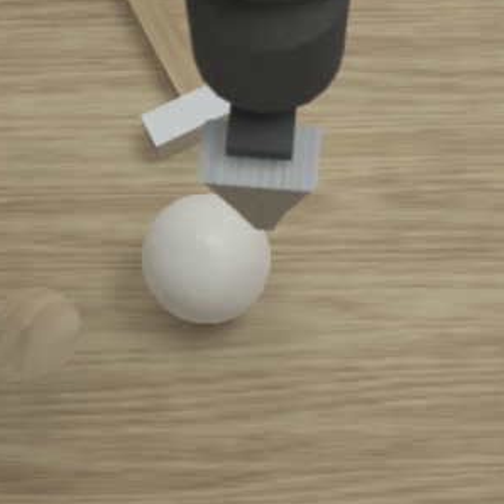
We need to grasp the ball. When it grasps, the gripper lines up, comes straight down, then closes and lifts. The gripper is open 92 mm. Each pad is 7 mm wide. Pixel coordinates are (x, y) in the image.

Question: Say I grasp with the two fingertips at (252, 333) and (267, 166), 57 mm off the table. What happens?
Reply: It slips out as the fingers close.
